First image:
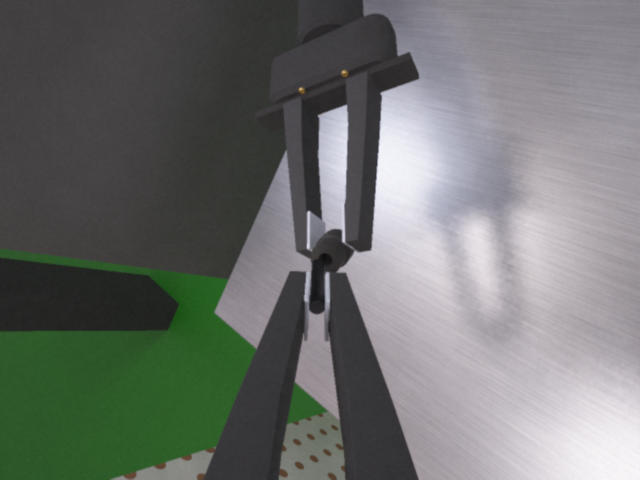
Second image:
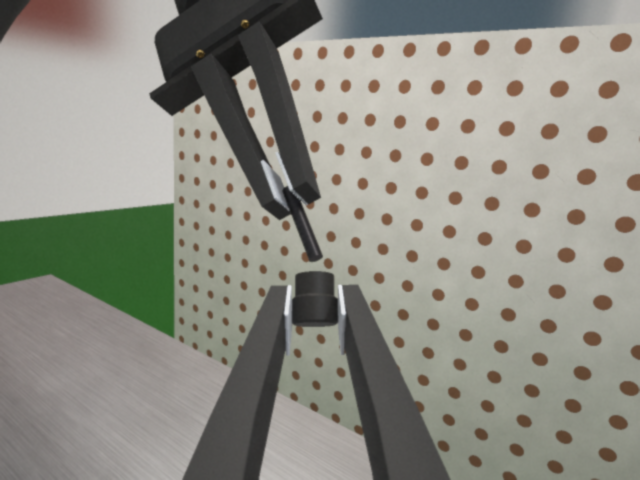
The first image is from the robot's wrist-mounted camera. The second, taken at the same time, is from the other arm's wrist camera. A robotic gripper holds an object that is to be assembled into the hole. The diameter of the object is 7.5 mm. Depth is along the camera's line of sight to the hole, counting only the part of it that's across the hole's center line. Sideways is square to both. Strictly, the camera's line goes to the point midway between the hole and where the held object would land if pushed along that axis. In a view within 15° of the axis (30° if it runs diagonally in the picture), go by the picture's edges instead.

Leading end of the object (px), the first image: (318, 264)
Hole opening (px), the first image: (325, 259)
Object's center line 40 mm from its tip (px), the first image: (317, 303)
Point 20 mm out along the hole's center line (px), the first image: (312, 274)
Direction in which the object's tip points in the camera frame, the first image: [0.01, -0.40, 0.92]
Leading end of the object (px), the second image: (316, 258)
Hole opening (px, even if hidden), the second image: (314, 275)
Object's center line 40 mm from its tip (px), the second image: (291, 195)
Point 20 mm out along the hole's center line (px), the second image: (314, 237)
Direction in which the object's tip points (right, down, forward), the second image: [0.35, 0.84, -0.42]
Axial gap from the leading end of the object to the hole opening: 8.6 mm
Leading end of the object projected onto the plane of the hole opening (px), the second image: (316, 275)
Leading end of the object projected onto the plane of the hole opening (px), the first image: (323, 258)
